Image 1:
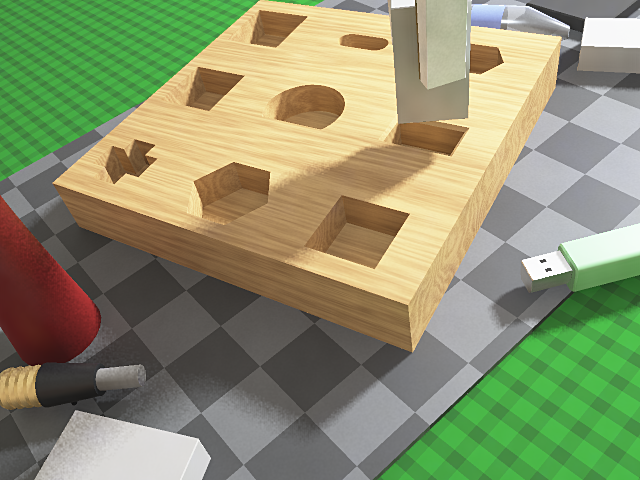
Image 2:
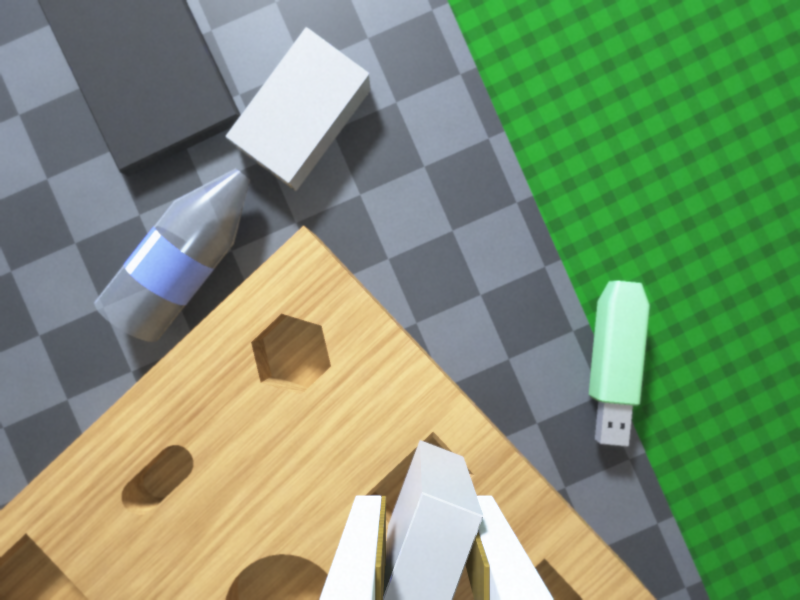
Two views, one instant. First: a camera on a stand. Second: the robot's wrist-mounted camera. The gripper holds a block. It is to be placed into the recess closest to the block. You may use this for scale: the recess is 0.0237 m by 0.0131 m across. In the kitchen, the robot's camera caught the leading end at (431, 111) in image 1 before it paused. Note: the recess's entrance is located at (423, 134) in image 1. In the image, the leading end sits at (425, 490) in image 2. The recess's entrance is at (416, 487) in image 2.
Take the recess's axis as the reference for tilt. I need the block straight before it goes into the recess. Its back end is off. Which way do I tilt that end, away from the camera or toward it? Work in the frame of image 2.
Away from the camera.
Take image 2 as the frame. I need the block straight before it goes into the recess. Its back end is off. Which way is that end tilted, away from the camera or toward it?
Toward the camera.
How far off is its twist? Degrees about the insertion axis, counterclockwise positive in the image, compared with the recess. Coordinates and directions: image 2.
+26
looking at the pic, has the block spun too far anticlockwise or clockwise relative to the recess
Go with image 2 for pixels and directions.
anticlockwise
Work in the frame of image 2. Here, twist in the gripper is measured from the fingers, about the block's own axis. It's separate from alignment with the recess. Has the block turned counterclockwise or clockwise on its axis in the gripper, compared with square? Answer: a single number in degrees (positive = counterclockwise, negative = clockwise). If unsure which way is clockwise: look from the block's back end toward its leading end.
-21
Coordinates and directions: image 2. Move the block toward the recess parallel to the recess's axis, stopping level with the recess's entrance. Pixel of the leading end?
(424, 478)
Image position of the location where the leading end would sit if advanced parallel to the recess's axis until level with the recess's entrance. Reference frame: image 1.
(432, 134)
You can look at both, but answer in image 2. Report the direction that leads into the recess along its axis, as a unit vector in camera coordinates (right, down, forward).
[0.00, 0.00, 1.00]
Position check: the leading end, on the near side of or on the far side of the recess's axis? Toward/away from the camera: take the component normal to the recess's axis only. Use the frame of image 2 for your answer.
Near side
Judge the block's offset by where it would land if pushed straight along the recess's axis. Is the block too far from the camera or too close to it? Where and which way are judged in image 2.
Too close to the camera, by 2.4 mm.
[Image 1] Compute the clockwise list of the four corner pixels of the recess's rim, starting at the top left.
(399, 116), (464, 129), (449, 153), (382, 138)
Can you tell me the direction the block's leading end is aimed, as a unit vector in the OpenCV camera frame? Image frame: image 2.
[0.03, 0.03, 1.00]
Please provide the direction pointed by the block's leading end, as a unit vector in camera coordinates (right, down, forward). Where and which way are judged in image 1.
[0.14, 0.70, 0.70]
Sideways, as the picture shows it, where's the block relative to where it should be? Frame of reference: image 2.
Too far right
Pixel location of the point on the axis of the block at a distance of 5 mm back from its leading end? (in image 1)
(431, 98)
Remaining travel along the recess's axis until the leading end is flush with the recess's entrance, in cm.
0.92 cm
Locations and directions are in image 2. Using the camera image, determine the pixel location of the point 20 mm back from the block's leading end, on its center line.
(427, 523)
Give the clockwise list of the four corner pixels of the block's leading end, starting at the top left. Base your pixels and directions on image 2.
(419, 439), (463, 456), (431, 542), (388, 525)
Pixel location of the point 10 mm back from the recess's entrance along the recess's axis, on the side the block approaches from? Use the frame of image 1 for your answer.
(422, 109)
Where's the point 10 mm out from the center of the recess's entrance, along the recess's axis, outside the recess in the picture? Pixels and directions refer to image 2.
(418, 502)
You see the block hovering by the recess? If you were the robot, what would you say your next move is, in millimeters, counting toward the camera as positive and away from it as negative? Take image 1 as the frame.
-0.8 mm
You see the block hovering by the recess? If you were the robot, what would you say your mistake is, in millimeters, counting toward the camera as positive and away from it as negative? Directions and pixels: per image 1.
+0.8 mm
